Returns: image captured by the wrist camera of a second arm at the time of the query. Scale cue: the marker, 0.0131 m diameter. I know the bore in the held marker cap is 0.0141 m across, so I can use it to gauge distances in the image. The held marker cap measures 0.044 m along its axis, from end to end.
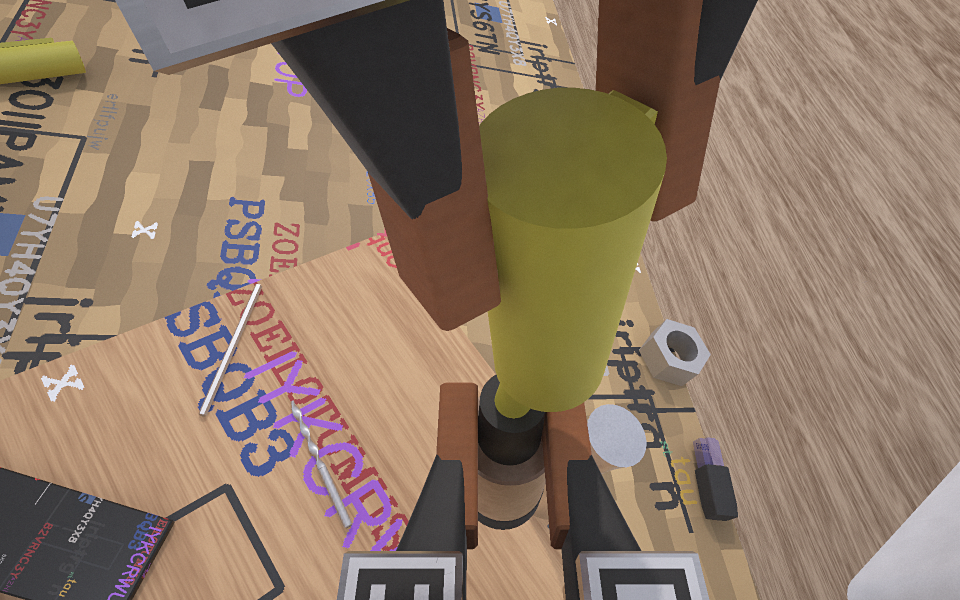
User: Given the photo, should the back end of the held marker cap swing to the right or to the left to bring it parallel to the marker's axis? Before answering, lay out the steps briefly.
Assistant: Leading end at (548, 360)
30 mm back along its center line: (557, 248)
If it were straight, that would be at (577, 237)
The difference has a component of 17.3 px to the left
At about 8.92 px/mm, that's 17.3 / 8.92 = 1.9 mm
Its back end leans asin(1.9 / 30) = 4° that way, so its leading end points to the right
Final answer: Right

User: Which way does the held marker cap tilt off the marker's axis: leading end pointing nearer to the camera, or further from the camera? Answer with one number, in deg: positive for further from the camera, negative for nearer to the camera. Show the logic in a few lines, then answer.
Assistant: If it were straight, the held marker cap would be seen about 28° from end-on
It's seen about 25° from end-on
Its back end leans 28 - 25 = 3° nearer to the camera, so its leading end points further from the camera
Final answer: 3

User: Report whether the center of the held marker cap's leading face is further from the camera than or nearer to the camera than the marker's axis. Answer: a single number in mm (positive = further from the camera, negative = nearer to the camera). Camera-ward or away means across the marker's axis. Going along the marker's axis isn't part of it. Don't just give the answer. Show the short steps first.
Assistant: Leading end at (548, 360), marker at (516, 373)
Gap along the axis ≈ 0.9 mm
Pushed straight on, it lands at (548, 362)
Its miss has a component of 16.6 px further from the camera
Scale that way ≈ 5.57 px/mm
Offset = 16.6 / 5.57 = 3.0 mm
Final answer: 3.0
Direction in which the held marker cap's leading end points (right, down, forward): [0.08, 0.52, 0.85]
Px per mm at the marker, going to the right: 6.3
